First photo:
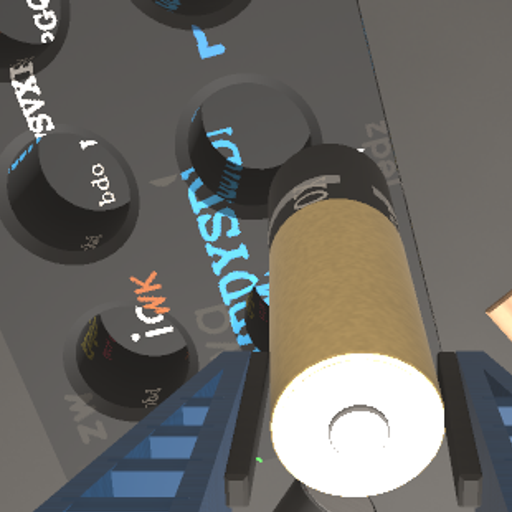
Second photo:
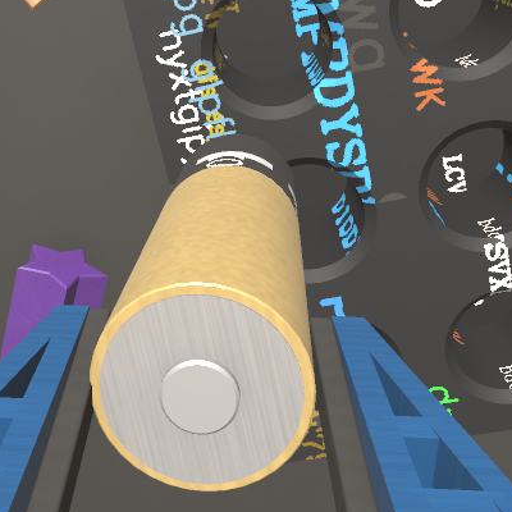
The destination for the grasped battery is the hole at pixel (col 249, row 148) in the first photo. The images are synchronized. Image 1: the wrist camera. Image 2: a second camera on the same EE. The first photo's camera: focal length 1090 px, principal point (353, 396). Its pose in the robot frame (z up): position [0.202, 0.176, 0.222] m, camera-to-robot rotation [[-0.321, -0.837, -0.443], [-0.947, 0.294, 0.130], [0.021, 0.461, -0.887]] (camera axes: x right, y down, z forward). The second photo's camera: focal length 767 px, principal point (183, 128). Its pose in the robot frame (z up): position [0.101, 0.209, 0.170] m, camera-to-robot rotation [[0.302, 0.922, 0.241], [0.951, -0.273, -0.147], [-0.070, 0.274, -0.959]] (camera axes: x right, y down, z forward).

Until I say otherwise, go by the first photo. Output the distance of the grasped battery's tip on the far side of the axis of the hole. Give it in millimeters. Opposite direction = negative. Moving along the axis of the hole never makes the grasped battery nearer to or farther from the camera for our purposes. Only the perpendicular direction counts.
6
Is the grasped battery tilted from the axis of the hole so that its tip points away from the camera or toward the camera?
toward
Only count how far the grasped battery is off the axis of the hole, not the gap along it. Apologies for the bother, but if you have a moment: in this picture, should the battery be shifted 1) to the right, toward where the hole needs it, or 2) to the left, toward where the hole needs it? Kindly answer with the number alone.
2
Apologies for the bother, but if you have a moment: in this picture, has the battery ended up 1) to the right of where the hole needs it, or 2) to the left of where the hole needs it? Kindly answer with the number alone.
1
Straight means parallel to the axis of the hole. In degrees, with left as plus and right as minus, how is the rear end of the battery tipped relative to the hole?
-3.4°
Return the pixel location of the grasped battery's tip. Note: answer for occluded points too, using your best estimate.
(329, 201)
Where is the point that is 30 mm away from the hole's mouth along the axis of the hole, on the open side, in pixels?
(236, 201)
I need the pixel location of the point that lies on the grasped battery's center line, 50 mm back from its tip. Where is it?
(347, 345)
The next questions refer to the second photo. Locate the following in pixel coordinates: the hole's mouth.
(308, 222)
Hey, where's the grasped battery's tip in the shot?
(236, 190)
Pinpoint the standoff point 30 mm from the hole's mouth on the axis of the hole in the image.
(325, 299)
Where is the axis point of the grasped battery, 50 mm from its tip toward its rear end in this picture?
(216, 303)
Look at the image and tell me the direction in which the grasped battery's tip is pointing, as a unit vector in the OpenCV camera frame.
[0.12, -0.19, 0.98]
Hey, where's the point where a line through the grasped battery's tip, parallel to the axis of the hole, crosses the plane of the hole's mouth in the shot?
(236, 180)
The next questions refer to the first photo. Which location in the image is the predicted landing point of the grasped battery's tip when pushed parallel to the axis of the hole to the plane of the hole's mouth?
(329, 192)
